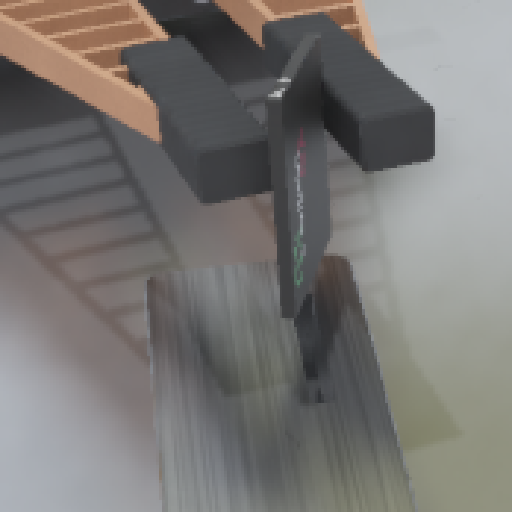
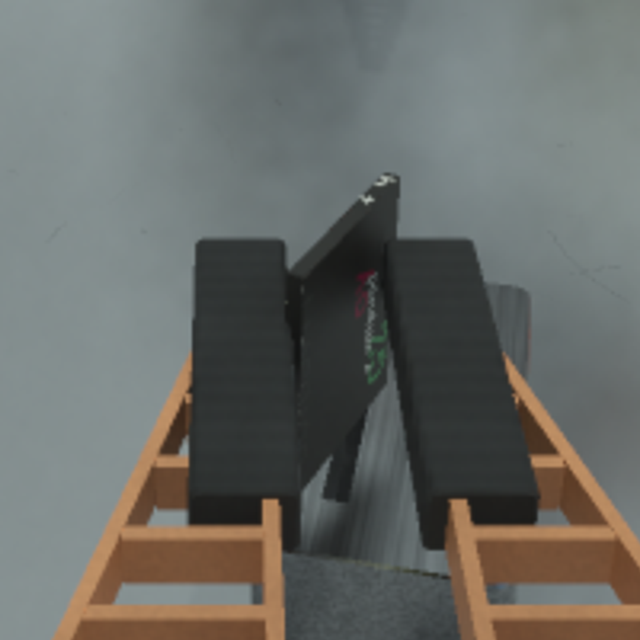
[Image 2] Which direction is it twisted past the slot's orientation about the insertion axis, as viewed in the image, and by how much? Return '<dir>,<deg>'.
clockwise,19
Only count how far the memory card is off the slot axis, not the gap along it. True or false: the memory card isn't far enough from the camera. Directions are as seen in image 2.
True
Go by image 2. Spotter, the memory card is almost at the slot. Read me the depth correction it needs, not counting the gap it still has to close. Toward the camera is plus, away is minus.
-8.1 mm
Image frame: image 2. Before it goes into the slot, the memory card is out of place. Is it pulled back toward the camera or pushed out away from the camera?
Pulled back
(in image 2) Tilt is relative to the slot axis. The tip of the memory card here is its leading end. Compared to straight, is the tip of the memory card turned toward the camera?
No
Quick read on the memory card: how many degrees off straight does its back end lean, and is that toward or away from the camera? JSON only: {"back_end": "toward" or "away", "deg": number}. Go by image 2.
{"back_end": "toward", "deg": 5}
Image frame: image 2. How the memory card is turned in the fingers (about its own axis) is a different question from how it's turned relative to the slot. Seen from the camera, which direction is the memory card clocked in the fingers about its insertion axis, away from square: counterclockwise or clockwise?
clockwise
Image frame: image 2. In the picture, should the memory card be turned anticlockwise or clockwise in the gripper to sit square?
anticlockwise
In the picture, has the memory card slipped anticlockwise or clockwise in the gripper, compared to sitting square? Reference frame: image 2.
clockwise
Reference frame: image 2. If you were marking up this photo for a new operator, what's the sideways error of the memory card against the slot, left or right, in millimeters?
Left, 1.6 mm
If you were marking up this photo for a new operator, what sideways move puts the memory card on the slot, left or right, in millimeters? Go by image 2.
Right, 1.6 mm
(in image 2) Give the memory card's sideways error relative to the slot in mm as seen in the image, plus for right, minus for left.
-1.6 mm
